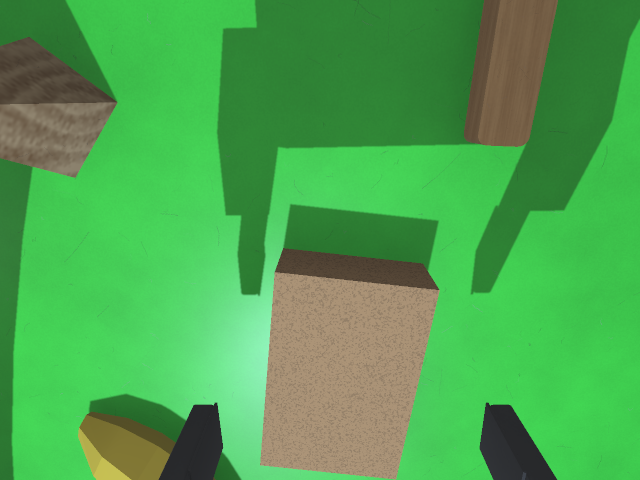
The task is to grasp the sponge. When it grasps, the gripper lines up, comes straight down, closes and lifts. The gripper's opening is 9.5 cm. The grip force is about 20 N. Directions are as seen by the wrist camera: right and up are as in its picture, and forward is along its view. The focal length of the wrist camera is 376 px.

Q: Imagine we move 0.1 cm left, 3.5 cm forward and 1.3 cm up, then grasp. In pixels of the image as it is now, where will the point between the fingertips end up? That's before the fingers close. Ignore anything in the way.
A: (342, 358)

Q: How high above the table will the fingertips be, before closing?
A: 1.5 cm

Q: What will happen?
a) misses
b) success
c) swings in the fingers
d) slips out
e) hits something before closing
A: b

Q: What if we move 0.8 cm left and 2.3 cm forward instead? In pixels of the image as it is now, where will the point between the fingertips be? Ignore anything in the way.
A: (325, 399)

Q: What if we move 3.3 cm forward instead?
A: (344, 389)

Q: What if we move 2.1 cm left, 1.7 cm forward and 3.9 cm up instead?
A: (294, 309)

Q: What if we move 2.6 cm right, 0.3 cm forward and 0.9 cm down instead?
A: (419, 445)

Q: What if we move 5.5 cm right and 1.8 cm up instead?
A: (501, 377)

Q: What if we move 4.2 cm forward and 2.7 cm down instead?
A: (343, 439)

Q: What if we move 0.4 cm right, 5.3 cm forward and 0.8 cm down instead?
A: (349, 390)

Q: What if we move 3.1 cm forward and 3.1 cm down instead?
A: (344, 460)
